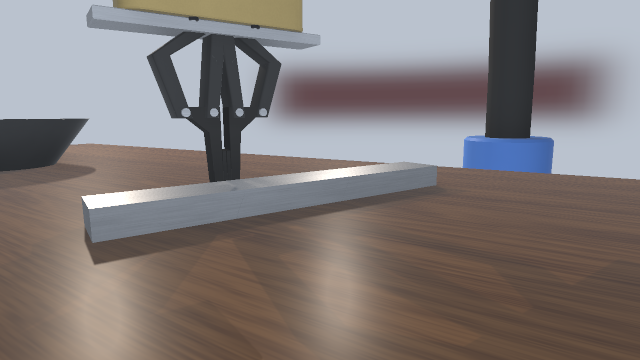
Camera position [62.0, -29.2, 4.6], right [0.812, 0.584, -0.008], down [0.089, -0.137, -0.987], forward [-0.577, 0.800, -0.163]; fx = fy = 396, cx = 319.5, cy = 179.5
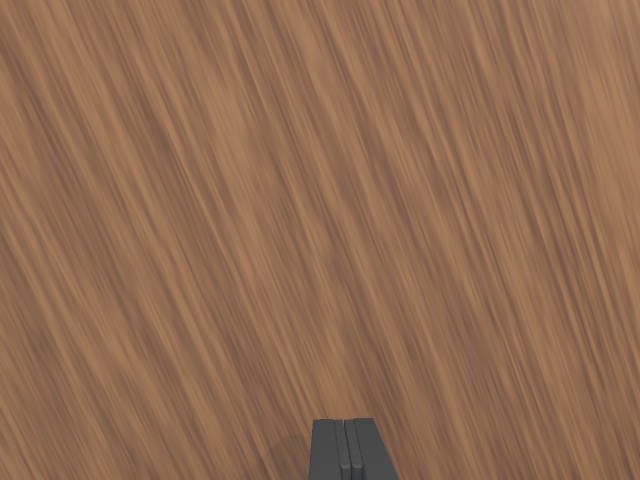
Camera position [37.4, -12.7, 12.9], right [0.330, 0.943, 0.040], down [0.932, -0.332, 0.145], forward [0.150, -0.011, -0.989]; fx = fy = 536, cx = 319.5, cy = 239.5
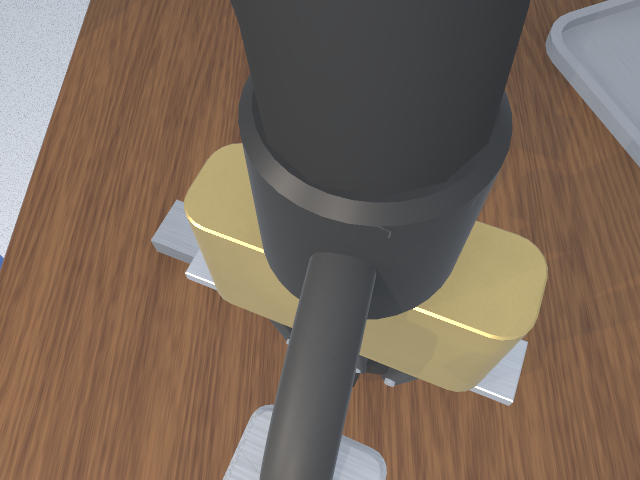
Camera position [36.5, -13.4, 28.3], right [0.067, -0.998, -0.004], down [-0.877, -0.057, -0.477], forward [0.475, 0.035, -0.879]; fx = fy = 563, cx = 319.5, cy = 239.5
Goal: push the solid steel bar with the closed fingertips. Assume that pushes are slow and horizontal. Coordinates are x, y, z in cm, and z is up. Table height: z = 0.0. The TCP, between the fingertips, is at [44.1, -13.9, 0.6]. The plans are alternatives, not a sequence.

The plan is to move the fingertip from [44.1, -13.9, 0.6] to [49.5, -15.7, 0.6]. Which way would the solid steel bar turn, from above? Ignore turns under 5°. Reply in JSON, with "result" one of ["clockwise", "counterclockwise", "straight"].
{"result": "counterclockwise"}

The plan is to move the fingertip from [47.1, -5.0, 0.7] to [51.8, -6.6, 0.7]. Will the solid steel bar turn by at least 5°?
Yes

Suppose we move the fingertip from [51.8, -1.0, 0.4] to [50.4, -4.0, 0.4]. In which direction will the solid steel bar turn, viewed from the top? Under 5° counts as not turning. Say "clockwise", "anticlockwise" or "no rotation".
no rotation
